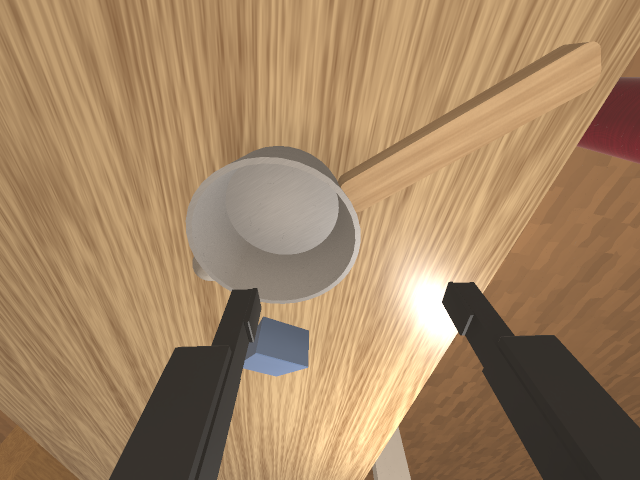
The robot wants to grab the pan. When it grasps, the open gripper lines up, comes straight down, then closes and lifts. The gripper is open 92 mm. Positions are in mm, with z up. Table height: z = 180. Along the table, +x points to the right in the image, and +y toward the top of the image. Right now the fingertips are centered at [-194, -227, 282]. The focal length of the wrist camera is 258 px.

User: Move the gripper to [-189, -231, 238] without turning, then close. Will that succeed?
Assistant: No.

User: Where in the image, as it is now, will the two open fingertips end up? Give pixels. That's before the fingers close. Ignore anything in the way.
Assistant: [280, 253] and [422, 248]
